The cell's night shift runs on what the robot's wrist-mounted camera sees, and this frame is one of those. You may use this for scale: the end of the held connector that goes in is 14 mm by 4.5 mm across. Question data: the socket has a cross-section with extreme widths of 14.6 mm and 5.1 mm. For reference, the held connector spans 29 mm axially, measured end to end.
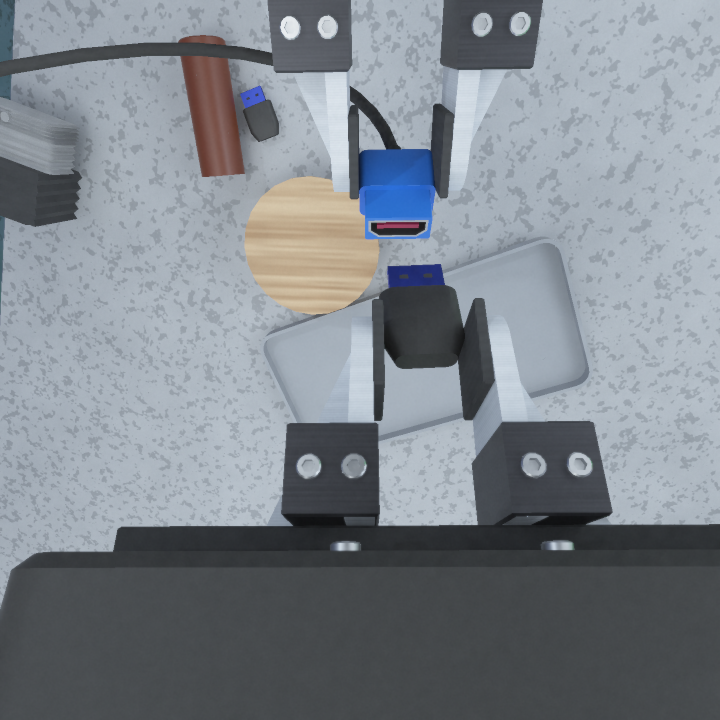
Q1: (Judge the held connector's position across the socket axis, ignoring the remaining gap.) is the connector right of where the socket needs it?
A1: yes
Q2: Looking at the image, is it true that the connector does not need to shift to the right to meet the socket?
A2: Yes
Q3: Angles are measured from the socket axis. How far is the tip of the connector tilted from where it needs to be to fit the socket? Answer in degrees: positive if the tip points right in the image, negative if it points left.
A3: -3°
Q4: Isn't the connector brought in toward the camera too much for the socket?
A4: No
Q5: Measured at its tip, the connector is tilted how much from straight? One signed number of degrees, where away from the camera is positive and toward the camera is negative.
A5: +8°
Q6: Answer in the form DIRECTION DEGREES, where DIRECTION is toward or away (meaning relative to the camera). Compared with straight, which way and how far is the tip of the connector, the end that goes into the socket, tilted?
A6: away 8
